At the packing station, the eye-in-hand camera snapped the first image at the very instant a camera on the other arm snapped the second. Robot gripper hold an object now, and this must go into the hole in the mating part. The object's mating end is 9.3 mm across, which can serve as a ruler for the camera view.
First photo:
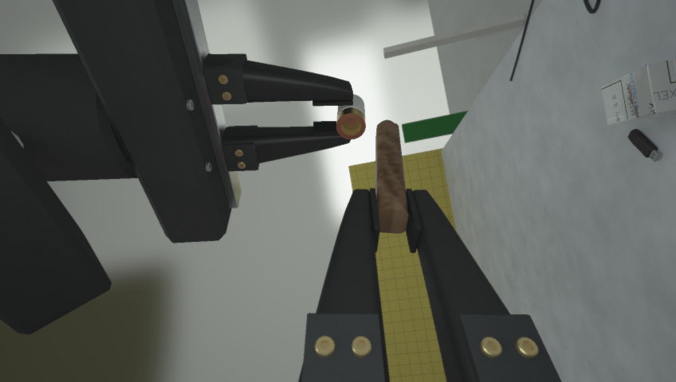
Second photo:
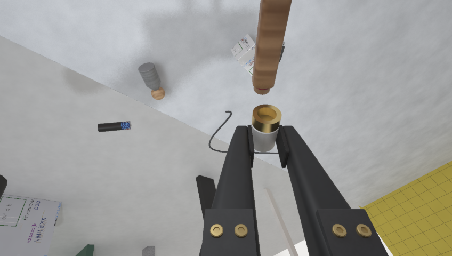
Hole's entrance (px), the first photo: (351,126)
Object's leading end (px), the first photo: (386,127)
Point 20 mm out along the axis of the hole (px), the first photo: (350,148)
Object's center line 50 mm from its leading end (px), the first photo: (390,192)
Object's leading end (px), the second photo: (261,89)
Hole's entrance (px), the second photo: (267,113)
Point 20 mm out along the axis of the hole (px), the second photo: (272,81)
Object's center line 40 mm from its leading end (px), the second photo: (273,17)
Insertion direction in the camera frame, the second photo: [0.00, 0.68, 0.73]
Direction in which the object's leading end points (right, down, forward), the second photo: [-0.01, 0.64, 0.77]
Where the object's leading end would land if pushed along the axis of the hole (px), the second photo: (261,92)
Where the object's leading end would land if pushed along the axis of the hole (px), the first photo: (386,125)

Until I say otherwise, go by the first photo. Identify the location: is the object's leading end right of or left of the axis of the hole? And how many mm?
Right, 18.0 mm

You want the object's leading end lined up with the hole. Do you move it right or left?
Left

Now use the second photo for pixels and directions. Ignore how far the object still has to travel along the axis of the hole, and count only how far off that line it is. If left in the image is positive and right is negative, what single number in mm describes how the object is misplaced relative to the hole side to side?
+4.9 mm

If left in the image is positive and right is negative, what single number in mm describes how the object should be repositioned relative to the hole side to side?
-4.9 mm

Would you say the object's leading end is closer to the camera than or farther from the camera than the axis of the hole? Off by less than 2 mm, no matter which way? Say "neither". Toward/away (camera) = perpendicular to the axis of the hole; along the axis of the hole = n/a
Farther

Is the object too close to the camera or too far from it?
Too far
